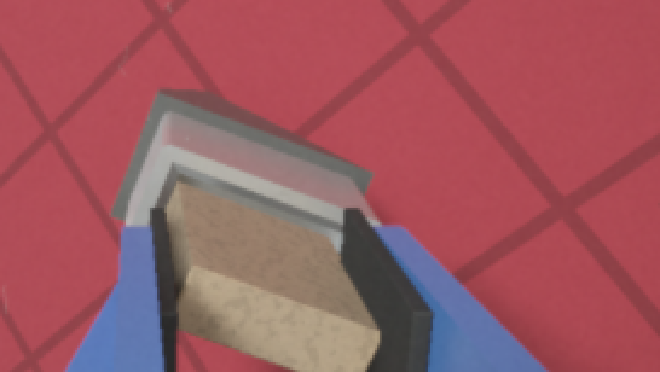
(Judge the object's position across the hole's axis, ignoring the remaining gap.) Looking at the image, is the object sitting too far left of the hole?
Yes

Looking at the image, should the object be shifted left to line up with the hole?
No

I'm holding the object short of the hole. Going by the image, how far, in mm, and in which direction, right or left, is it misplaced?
1.0 mm, left

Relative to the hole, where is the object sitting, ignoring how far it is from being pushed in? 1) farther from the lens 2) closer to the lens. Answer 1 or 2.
2

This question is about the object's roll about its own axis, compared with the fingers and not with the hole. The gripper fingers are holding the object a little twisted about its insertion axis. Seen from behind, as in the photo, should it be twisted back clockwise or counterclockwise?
Counterclockwise

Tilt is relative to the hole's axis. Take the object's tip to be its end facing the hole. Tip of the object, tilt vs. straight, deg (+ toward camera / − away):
2°

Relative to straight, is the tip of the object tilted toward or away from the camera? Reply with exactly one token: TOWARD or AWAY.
TOWARD

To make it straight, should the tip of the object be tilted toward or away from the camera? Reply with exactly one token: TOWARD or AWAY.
AWAY

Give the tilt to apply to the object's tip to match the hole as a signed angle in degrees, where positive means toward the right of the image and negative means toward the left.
+3°

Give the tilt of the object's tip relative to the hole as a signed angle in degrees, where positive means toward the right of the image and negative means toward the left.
-3°
